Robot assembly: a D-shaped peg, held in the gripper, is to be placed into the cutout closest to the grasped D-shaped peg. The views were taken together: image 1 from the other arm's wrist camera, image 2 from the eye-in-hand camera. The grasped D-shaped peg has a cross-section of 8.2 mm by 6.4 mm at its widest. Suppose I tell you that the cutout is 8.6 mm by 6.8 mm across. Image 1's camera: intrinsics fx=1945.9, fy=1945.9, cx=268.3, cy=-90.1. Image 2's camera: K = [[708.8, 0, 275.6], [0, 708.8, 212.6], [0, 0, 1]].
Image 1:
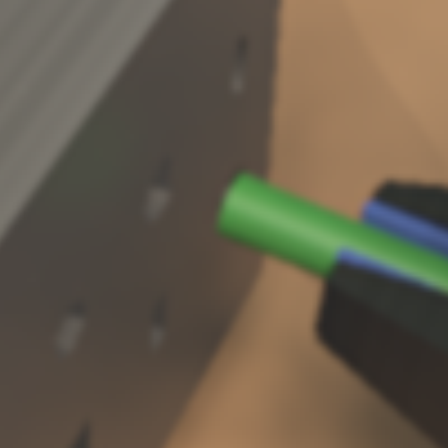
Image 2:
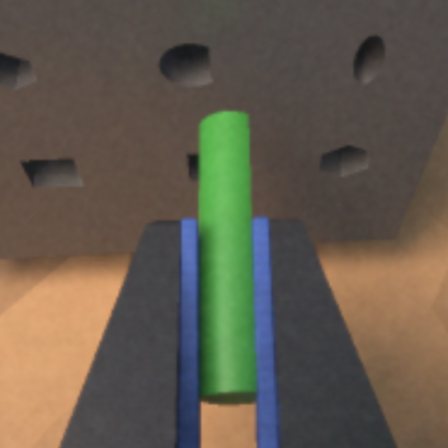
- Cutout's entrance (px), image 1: (161, 187)
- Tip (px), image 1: (232, 203)
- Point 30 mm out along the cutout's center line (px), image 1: (395, 268)
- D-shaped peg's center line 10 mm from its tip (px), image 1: (306, 235)
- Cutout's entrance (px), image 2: (191, 65)
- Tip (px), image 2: (230, 128)
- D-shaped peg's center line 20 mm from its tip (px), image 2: (232, 269)
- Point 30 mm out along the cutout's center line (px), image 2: (196, 272)
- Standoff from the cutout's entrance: 7.4 mm
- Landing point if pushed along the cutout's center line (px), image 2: (227, 84)
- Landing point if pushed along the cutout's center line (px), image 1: (177, 184)
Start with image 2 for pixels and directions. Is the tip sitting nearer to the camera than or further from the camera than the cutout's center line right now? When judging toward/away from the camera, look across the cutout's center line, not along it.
Further
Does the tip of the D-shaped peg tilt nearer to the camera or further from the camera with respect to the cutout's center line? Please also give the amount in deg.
4° nearer
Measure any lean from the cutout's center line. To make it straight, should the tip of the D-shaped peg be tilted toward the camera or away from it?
The tip should be tilted 4° away from the camera.
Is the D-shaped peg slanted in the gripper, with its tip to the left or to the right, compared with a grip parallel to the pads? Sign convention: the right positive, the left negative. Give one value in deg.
0
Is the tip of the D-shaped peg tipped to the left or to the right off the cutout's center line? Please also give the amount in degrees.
2° right
